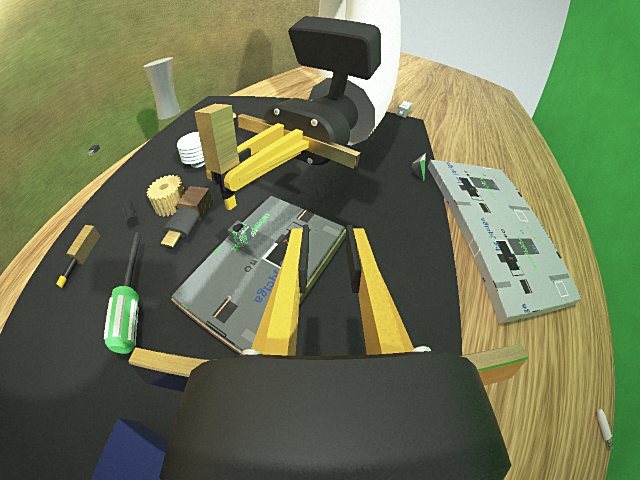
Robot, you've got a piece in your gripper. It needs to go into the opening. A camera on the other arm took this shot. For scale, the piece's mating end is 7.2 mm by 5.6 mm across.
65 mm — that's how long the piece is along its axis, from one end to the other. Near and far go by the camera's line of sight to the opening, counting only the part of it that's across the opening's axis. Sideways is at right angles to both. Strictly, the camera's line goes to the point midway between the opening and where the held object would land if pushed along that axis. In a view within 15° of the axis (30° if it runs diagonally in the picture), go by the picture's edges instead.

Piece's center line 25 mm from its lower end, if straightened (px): (224,175)
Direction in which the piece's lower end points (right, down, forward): [-0.02, 0.72, 0.69]
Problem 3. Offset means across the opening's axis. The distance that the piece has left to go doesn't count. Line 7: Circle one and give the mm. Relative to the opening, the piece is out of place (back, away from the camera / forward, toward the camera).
Back, away from the camera, 1.7 mm
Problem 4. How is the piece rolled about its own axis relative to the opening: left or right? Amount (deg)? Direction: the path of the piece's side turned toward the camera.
Hard to tell from this view: probably between 6° left and 26° right. I'd look again from closer, or from another side.
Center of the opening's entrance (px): (238,227)
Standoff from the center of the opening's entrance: 18.4 mm
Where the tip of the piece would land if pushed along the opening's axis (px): (236,226)
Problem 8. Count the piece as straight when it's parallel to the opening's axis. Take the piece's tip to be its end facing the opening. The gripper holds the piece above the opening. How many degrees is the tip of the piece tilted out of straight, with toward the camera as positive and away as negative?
+6°
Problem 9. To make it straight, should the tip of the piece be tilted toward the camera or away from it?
The tip should be tilted 6° away from the camera.
